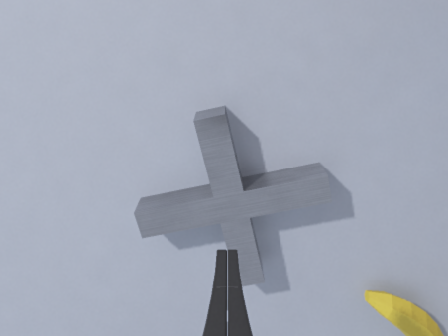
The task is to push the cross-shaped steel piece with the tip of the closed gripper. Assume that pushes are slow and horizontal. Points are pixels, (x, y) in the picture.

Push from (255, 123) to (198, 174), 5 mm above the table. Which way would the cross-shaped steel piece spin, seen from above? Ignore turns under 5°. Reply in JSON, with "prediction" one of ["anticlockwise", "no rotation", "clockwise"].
{"prediction": "anticlockwise"}
